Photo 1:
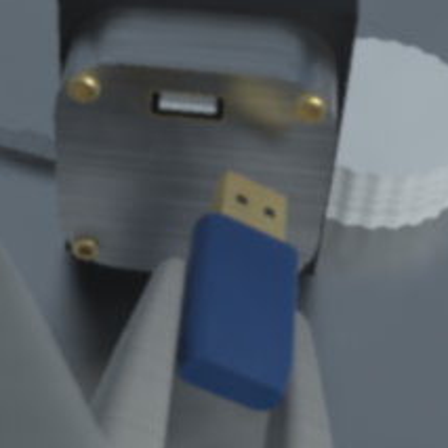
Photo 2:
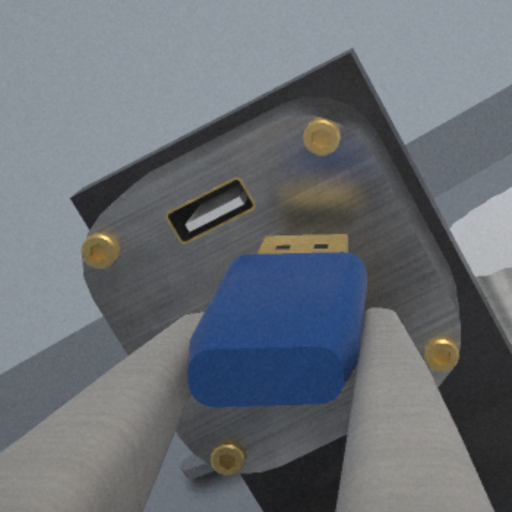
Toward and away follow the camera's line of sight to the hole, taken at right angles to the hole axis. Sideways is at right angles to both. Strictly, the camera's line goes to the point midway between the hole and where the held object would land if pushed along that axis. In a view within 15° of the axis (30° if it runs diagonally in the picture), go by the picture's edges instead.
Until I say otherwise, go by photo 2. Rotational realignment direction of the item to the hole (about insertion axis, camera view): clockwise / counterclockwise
counterclockwise
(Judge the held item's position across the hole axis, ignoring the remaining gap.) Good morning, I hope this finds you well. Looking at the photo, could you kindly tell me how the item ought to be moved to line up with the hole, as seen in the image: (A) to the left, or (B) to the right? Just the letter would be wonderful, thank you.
A
